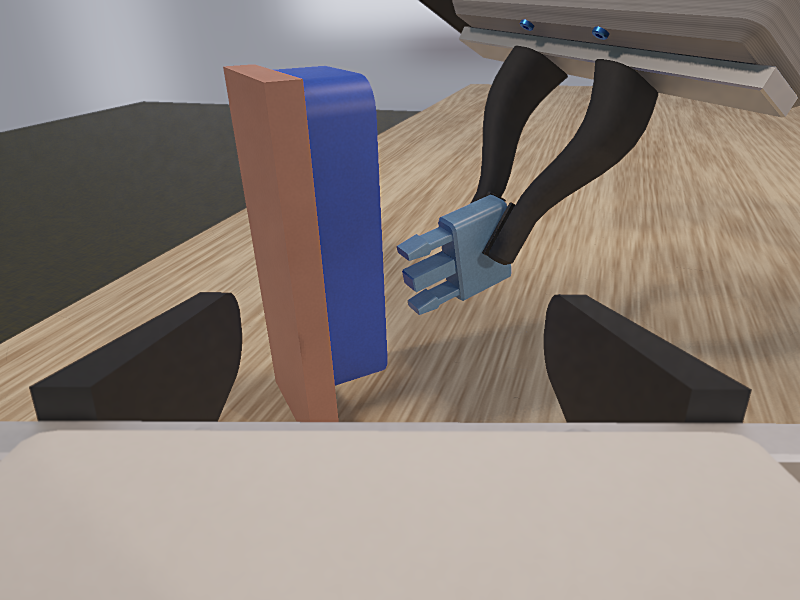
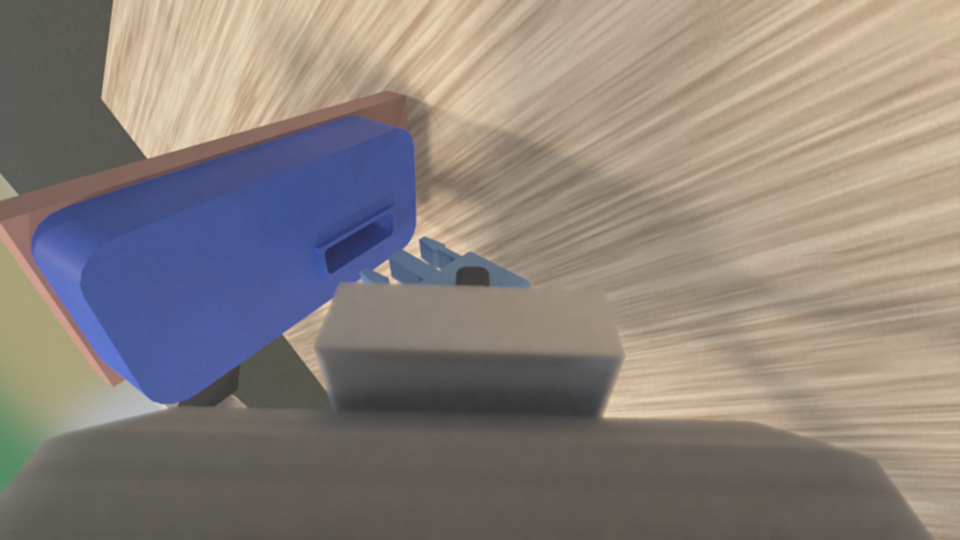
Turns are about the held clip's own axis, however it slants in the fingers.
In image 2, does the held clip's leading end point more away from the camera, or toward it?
away
